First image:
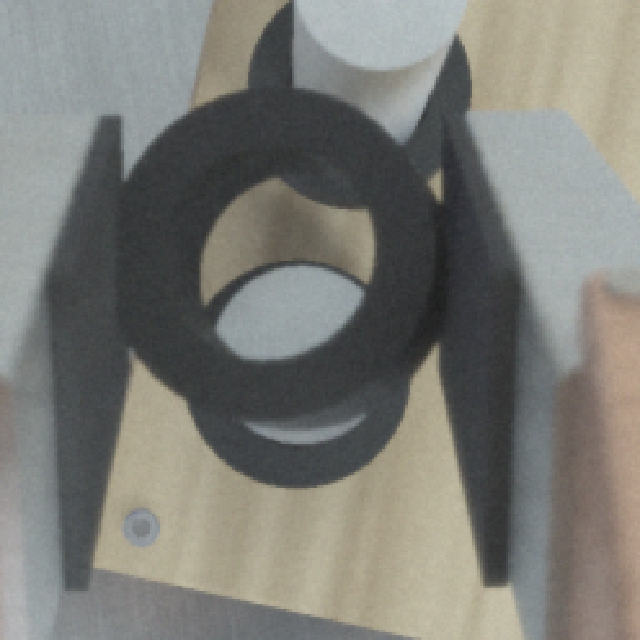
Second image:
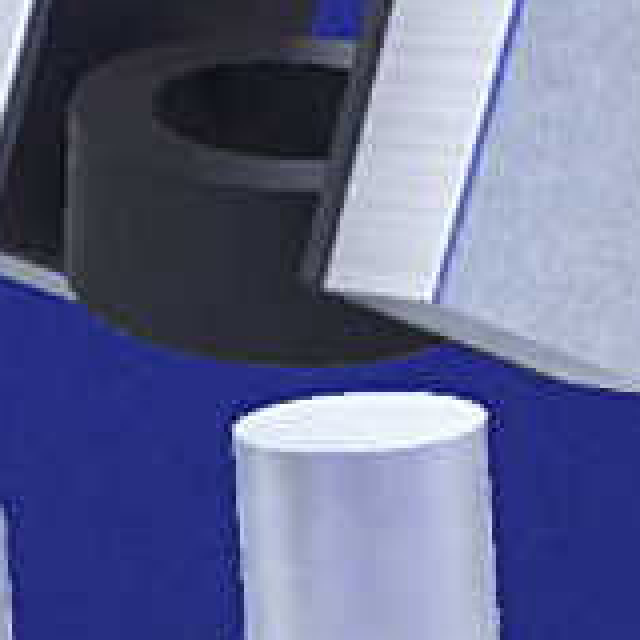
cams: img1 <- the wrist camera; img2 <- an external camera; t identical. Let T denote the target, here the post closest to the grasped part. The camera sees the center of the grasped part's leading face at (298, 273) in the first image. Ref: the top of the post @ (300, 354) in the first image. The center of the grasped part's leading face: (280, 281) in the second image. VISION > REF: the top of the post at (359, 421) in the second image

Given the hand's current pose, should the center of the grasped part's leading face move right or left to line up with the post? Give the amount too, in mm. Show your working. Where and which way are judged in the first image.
Leading end at (298, 273), post at (300, 354)
Gap along the axis ≈ 9.4 mm
Pushed straight on, it lands at (297, 283)
Its miss has a component of 3.6 px left
Scale that way ≈ 12.07 px/mm
Offset = 3.6 / 12.07 = 0.3 mm
Answer: Right, 0.3 mm
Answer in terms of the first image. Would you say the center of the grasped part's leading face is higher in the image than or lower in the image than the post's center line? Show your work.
Leading end at (298, 273), post at (300, 354)
Gap along the axis ≈ 9.4 mm
Pushed straight on, it lands at (297, 283)
Its miss has a component of 71.5 px up in the image
Scale that way ≈ 12.06 px/mm
Offset = 71.5 / 12.06 = 5.9 mm
Answer: Higher
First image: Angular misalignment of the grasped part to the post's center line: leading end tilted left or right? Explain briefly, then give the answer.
Leading end at (298, 273)
10 mm back along its center line: (268, 252)
If it were straight, that would be at (299, 261)
The difference has a component of 30.6 px left
At about 13.76 px/mm, that's 30.6 / 13.76 = 2.2 mm
Its upper end leans asin(2.2 / 10) = 13° that way, so its leading end points right
Answer: Right
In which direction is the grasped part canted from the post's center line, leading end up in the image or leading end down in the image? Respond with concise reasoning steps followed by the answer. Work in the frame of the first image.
Leading end at (298, 273)
10 mm back along its center line: (268, 252)
If it were straight, that would be at (299, 261)
The difference has a component of 9.1 px up in the image
At about 13.7 px/mm, that's 9.1 / 13.7 = 0.7 mm
Its upper end leans asin(0.7 / 10) = 4° that way, so its leading end points down in the image
Answer: Down
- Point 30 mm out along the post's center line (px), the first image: (304, 334)
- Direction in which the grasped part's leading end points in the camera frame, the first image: [0.22, 0.17, 0.96]
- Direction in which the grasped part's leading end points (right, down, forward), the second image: [-0.05, 0.96, 0.27]
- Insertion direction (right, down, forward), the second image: [0.06, 1.00, 0.07]
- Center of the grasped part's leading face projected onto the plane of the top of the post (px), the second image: (291, 443)
